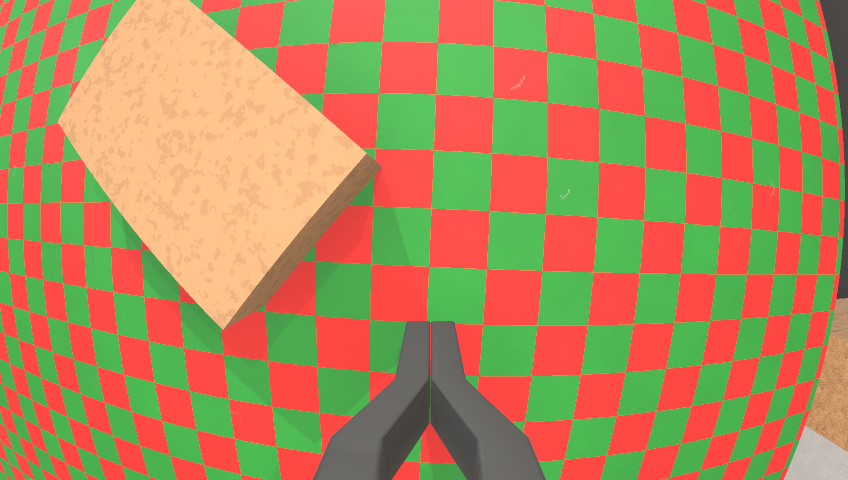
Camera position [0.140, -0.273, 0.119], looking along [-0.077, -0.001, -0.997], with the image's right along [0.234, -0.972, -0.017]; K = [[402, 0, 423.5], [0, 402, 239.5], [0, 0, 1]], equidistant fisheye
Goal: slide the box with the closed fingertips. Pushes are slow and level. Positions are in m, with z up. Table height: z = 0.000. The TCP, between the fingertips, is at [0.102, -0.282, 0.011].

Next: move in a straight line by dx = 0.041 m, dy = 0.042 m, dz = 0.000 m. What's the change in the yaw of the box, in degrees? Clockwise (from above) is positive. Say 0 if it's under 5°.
-13
